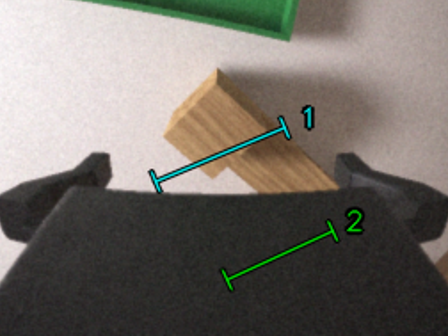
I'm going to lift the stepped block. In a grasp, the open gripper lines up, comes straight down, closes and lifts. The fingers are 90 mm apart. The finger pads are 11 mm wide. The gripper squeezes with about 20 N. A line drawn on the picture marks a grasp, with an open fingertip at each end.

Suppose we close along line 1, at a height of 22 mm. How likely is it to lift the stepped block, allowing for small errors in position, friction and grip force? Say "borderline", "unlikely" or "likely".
unlikely
